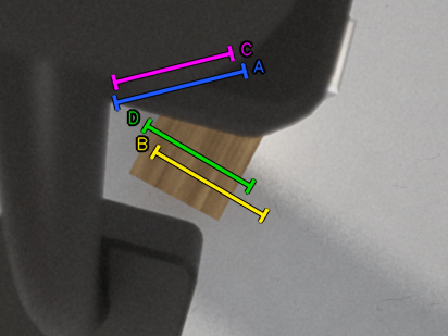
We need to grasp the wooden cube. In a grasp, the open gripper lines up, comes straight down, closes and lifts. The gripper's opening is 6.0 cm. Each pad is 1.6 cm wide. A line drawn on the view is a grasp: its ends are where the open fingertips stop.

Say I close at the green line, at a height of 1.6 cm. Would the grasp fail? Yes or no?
No
